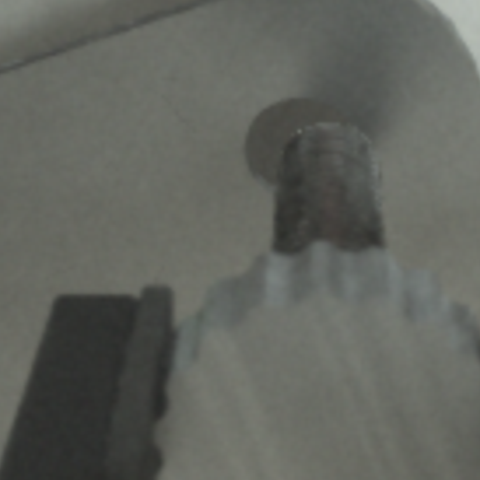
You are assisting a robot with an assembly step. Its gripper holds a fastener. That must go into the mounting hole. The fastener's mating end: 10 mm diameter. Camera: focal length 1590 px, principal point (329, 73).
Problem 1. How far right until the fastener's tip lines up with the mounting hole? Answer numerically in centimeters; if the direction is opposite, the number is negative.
-0.29
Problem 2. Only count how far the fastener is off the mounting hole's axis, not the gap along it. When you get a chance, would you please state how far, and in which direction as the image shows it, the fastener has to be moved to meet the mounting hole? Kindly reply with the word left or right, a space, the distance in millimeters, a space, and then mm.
left 2.9 mm
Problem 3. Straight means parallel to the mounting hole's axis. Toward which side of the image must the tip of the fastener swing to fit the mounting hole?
Right
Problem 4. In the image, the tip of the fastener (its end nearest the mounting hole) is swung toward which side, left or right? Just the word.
left
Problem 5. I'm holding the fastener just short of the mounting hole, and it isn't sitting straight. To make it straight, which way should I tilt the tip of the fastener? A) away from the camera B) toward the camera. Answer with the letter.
B
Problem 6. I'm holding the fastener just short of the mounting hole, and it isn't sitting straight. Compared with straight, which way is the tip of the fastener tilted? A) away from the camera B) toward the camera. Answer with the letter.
A
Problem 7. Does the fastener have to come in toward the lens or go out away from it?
out
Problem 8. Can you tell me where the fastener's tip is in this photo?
(329, 167)
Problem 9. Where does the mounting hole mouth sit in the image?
(301, 151)
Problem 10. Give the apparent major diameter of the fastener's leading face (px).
101 px
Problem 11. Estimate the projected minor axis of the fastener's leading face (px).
92 px
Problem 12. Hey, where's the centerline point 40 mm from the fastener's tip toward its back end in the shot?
(329, 399)
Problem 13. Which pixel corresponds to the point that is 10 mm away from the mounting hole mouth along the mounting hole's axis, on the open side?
(288, 198)
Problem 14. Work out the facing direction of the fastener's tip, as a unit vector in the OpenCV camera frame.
[0.00, -0.36, 0.93]
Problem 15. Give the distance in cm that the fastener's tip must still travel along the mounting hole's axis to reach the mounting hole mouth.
0.55 cm
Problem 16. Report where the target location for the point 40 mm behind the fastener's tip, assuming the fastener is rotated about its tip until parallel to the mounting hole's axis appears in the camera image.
(270, 414)
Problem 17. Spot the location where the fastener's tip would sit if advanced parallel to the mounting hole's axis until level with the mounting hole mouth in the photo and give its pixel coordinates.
(334, 143)
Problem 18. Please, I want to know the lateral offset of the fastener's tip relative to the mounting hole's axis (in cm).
0.34 cm
